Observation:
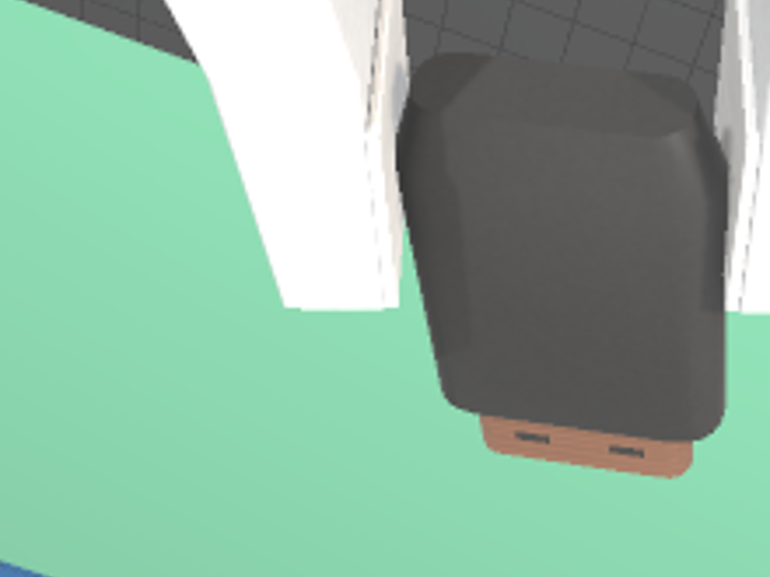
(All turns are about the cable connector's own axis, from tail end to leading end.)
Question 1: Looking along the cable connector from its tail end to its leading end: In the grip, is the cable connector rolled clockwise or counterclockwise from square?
Clockwise

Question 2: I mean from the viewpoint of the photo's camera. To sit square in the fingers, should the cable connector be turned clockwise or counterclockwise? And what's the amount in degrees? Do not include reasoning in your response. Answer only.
Counterclockwise, 13°

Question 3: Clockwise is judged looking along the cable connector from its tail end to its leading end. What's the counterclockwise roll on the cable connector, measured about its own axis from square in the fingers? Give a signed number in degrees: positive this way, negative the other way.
-13
